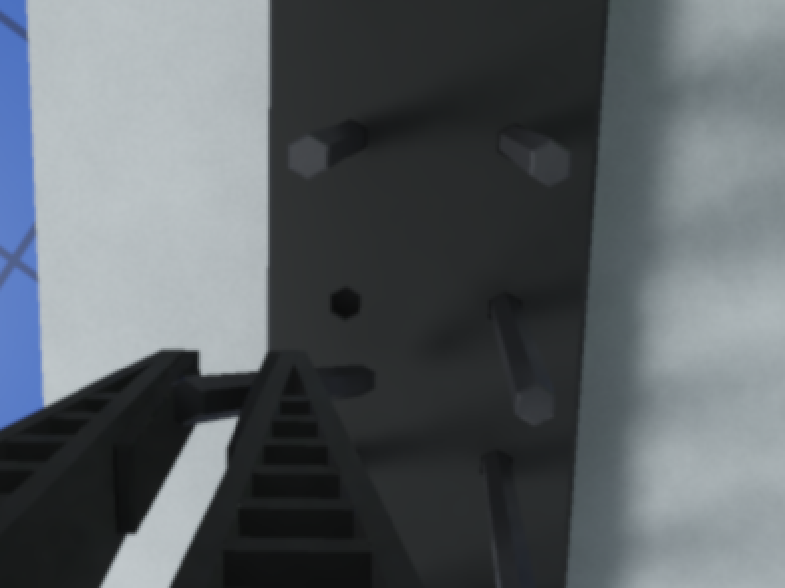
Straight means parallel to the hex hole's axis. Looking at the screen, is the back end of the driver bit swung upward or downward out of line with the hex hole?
upward
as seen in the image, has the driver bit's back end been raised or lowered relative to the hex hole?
it's been raised.
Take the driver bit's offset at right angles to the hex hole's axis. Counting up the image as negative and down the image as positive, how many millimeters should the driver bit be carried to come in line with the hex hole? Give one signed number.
-10.8 mm
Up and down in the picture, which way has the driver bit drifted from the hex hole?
Down
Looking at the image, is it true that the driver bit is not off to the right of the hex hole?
No
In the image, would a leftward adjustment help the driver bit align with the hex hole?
Yes
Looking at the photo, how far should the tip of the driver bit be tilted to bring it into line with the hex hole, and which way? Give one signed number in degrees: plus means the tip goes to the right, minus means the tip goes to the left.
-13°
